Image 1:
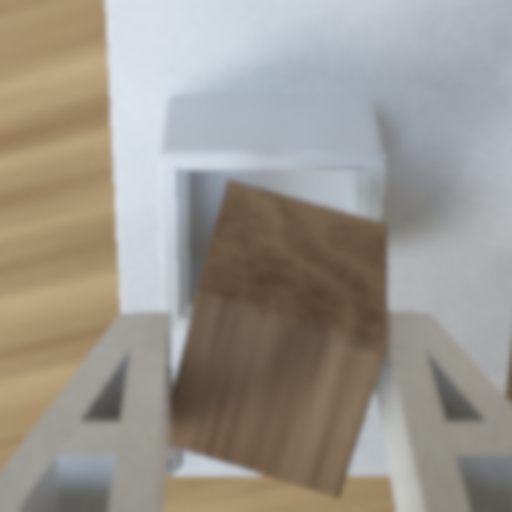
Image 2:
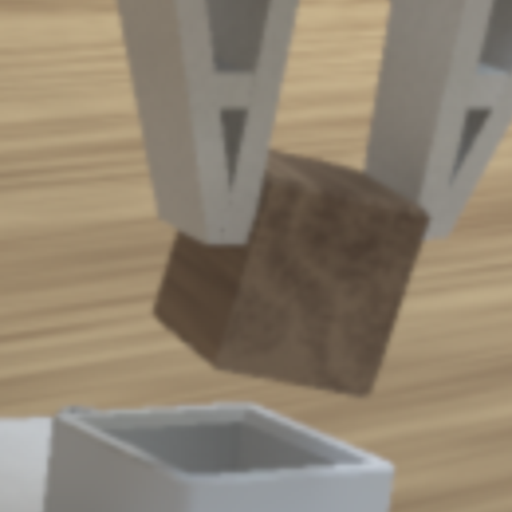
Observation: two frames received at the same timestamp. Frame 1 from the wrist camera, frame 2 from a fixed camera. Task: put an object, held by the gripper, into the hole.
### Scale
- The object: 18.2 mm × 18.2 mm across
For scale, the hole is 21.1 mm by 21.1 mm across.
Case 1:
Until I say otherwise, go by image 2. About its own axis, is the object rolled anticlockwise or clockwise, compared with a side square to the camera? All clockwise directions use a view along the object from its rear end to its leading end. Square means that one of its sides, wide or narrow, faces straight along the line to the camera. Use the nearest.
anticlockwise
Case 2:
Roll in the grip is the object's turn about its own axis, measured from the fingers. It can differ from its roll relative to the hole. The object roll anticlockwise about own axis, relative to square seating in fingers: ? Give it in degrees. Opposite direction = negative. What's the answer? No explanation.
-13
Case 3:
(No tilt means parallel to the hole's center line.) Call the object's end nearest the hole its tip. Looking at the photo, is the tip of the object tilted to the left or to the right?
To the left.
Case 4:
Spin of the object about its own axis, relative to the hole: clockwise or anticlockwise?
clockwise
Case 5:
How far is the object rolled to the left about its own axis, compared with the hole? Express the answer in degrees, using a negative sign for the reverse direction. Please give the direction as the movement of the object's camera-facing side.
12
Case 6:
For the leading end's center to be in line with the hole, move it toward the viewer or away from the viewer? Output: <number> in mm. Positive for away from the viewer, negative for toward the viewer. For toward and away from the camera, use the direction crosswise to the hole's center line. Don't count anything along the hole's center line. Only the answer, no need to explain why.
6.1
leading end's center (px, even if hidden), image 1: (288, 265)
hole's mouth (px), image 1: (271, 246)
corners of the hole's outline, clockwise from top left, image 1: (186, 176), (358, 176), (351, 311), (188, 311)
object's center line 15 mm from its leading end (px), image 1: (275, 359)
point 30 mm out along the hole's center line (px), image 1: (283, 459)
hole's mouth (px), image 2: (220, 439)
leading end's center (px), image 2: (257, 358)
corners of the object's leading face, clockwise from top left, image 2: (157, 320), (296, 348), (360, 397), (215, 370)
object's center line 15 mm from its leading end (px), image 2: (301, 223)
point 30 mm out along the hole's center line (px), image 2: (254, 167)
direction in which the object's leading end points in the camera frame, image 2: [-0.25, 0.92, 0.32]
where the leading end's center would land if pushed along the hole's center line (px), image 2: (245, 456)
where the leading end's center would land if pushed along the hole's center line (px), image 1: (283, 203)
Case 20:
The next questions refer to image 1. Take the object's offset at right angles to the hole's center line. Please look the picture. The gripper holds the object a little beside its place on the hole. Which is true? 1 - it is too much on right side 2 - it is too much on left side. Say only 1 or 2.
1
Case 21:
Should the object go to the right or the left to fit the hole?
It should go to the left.
